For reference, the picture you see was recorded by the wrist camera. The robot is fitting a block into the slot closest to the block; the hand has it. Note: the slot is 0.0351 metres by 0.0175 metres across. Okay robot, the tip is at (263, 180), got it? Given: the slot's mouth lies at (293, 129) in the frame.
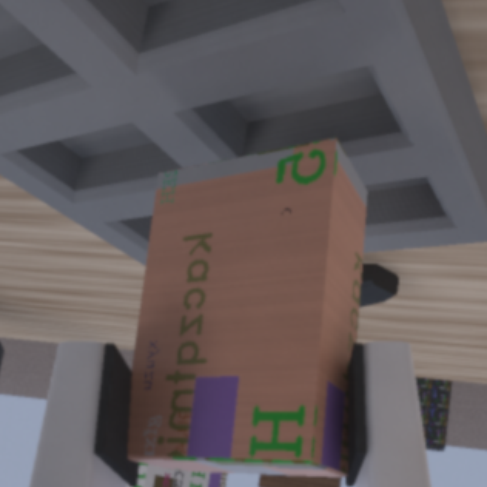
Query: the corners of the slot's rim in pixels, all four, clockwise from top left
(188, 117), (365, 76), (401, 141), (239, 169)
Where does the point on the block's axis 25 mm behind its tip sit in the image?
(249, 317)
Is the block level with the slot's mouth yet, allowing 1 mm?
no
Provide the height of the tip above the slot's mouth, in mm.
13
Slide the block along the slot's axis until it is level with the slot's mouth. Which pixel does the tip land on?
(274, 112)
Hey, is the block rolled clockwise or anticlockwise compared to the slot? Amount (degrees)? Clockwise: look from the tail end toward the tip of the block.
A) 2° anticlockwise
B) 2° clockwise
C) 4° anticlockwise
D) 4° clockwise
D
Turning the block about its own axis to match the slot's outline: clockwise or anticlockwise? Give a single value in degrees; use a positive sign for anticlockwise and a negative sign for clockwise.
4
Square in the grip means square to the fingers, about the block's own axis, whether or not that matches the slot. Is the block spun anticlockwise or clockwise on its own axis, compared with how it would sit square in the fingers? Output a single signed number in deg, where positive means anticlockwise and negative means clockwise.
24
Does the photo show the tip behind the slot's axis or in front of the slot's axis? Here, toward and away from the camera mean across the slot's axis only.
in front
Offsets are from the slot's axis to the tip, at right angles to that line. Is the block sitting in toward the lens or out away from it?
in
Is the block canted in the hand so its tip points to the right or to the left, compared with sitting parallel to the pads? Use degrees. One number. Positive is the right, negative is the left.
5
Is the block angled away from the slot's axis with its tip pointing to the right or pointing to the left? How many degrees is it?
3° left
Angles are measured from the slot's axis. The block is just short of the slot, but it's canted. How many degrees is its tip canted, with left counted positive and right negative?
+3°
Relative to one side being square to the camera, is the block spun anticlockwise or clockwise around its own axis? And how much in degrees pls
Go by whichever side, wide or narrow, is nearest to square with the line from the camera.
30° anticlockwise
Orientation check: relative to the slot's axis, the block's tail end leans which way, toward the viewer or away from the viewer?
toward
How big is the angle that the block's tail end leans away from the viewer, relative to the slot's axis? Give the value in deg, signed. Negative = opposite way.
-2
